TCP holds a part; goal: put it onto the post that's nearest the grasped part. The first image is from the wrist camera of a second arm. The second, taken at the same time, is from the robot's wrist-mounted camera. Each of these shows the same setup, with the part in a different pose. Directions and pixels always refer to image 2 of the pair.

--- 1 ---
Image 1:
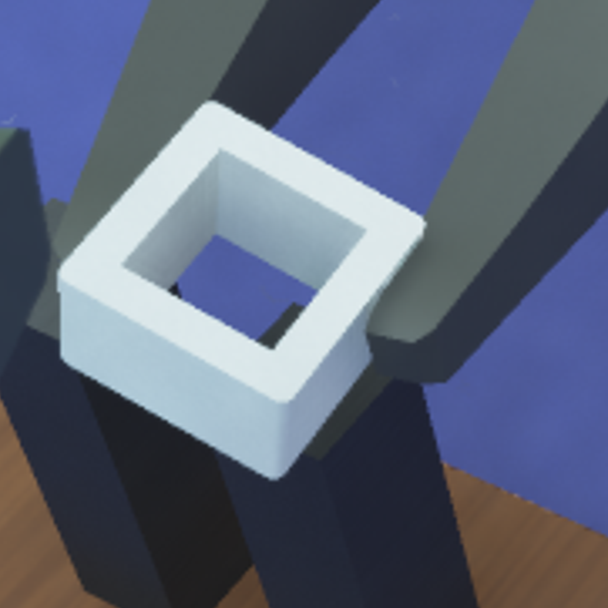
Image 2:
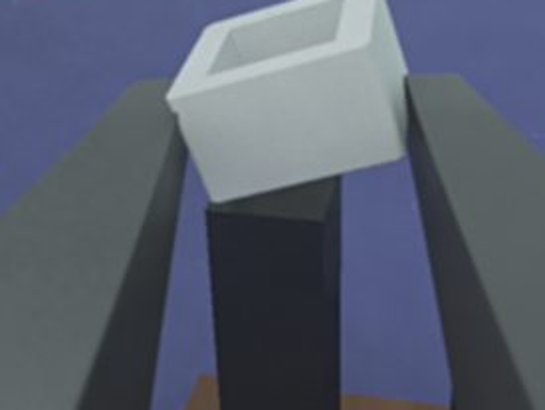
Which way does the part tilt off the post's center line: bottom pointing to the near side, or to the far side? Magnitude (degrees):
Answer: near side, 3.4°
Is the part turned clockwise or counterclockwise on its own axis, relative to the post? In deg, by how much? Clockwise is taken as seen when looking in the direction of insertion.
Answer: counterclockwise, 4.6°
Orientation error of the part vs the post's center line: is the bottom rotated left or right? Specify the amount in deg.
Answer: right, 17.8°
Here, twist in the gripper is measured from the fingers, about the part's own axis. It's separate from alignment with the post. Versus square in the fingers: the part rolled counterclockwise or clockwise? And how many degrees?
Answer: clockwise, 7.6°
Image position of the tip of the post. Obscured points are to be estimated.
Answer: [276, 184]
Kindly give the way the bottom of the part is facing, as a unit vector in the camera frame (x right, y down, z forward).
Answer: [0.33, 0.86, 0.39]

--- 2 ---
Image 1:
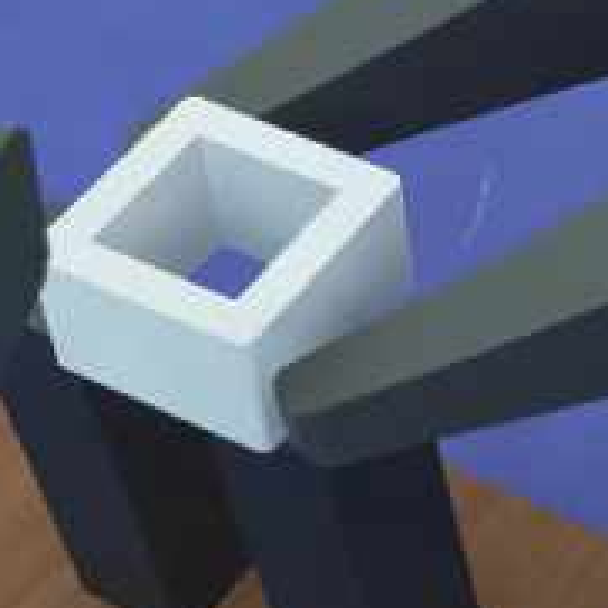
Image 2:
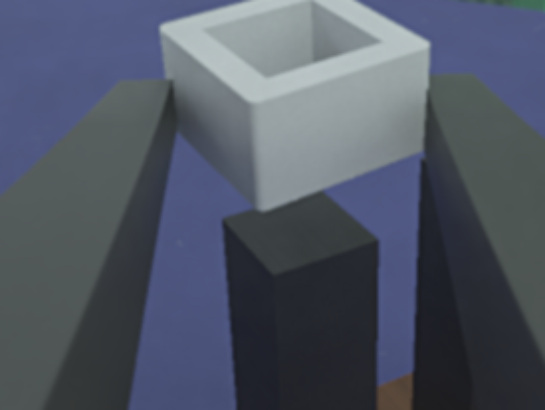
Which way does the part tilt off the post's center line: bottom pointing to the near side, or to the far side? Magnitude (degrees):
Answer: far side, 4.3°
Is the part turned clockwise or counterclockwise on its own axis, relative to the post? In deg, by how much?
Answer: counterclockwise, 3.0°
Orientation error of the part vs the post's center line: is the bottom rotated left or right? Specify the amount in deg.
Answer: right, 0.3°
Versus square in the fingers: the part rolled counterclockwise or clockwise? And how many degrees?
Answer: counterclockwise, 31.2°
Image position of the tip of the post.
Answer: [298, 228]
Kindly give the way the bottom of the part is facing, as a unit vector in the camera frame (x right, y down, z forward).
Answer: [0.04, 0.86, 0.51]

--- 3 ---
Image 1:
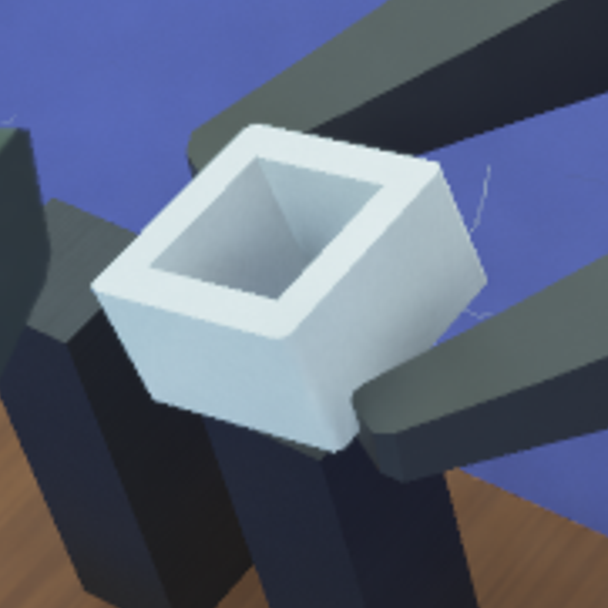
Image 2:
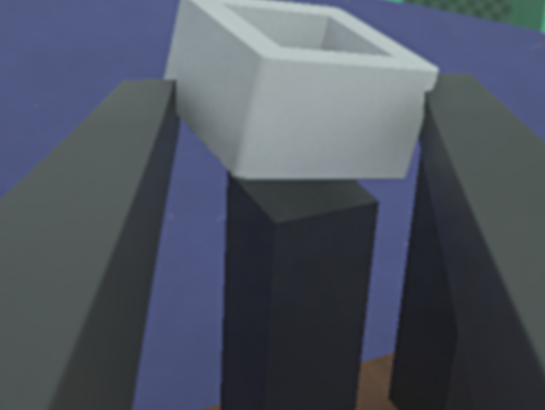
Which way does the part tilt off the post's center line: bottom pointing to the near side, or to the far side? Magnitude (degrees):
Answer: near side, 5.5°
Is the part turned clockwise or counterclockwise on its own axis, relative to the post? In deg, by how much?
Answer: counterclockwise, 1.0°
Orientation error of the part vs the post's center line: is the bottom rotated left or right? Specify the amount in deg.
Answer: left, 10.2°
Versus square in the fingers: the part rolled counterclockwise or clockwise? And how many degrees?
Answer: counterclockwise, 28.6°
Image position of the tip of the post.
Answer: [301, 184]
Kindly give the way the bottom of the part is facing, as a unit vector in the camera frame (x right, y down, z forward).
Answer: [-0.23, 0.91, 0.34]
